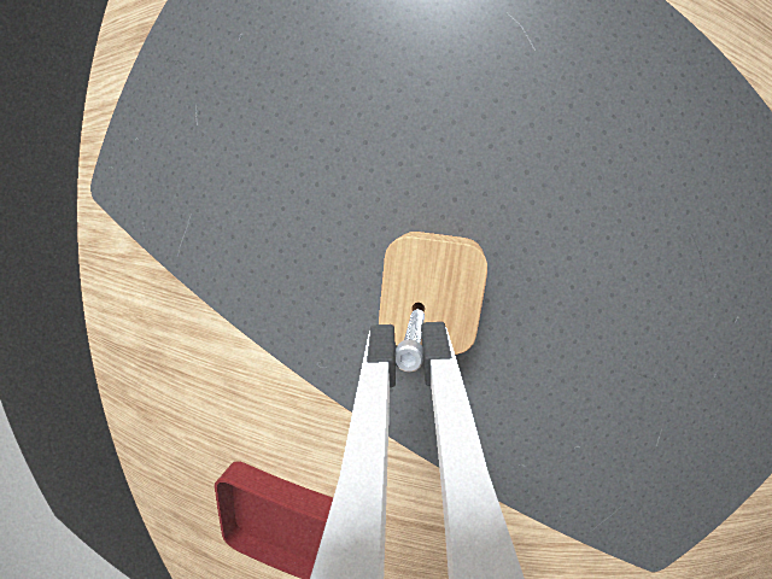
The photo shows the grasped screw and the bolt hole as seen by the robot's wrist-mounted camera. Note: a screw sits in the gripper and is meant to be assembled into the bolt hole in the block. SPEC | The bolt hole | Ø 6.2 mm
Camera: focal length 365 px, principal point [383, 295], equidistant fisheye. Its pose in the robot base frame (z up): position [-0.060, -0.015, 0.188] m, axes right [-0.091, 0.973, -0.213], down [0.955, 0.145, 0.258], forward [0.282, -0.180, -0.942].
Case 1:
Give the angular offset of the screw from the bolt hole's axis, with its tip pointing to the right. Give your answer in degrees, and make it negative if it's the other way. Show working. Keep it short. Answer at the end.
Tip at [417, 315]
30 mm back along its center line: [411, 344]
If it were straight, that would be at [407, 342]
The difference has a component of 4.9 px to the right
At about 2.88 px/mm, that's 4.9 / 2.88 = 1.7 mm
Its rear end leans asin(1.7 / 30) = 3° that way, so its tip points to the left
So: -3
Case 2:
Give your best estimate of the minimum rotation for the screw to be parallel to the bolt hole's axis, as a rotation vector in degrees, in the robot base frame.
[3, -1, 0]
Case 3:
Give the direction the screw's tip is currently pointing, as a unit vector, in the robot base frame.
[-0.02, -0.05, -1.00]
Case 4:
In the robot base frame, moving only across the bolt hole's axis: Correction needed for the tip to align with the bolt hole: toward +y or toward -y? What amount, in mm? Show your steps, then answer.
Move to the right ≈ -1.0 mm, along [0.24, 0.97, 0.00]
Move further from the camera ≈ 2.3 mm, along [0.97, -0.24, 0.00]
y: -1.0 × 0.97 + 2.3 × -0.24 = -1.5 mm
So: -y, 1.5 mm
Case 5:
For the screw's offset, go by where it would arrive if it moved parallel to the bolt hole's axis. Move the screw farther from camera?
Yes
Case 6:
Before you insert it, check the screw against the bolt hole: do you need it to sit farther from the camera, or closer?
Farther
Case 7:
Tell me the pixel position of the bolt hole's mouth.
[418, 308]
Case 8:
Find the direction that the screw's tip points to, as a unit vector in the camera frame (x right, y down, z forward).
[0.16, -0.28, 0.95]
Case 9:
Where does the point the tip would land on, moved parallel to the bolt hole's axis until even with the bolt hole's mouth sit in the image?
[422, 305]
